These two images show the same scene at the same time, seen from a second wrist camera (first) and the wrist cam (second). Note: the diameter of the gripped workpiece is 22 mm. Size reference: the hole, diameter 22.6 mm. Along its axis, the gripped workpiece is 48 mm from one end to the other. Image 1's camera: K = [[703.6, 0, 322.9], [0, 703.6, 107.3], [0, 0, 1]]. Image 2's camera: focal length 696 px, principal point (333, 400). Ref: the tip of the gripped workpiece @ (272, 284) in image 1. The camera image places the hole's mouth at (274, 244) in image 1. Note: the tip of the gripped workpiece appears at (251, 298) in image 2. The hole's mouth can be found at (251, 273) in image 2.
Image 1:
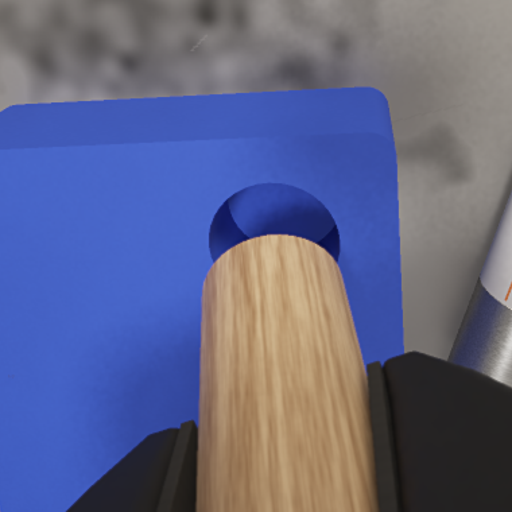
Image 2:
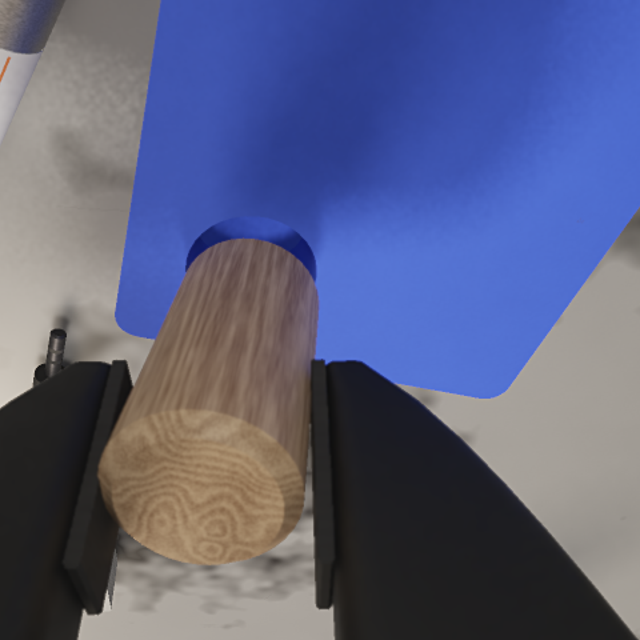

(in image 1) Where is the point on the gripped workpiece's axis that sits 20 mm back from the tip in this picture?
(283, 383)
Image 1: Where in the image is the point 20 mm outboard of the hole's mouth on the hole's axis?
(258, 310)
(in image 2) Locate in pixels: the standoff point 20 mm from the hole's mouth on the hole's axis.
(253, 352)
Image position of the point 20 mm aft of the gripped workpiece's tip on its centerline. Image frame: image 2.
(235, 363)
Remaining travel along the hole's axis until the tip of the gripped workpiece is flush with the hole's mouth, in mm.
9.7 mm
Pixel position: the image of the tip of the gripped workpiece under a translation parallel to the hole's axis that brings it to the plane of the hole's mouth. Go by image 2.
(251, 263)
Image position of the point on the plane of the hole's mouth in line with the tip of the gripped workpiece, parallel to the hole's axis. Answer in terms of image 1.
(278, 254)
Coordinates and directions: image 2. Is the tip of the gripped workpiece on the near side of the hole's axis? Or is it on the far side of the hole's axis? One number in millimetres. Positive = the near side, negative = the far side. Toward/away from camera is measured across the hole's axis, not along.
2.2
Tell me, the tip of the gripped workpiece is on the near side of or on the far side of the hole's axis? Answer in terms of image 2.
near side
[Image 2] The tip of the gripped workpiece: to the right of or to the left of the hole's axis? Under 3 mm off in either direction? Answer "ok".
ok
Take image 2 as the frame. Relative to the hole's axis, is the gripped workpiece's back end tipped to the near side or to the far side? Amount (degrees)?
near side, 12°
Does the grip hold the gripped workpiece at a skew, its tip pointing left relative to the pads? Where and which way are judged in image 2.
no
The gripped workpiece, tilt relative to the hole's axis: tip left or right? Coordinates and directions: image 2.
right
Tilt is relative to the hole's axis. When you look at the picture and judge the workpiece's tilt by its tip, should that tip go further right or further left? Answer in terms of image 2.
The tip should go further left.
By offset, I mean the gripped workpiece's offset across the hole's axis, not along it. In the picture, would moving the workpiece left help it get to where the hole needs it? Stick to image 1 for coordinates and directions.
Yes
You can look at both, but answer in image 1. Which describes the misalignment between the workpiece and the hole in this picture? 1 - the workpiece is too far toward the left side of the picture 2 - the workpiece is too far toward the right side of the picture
2
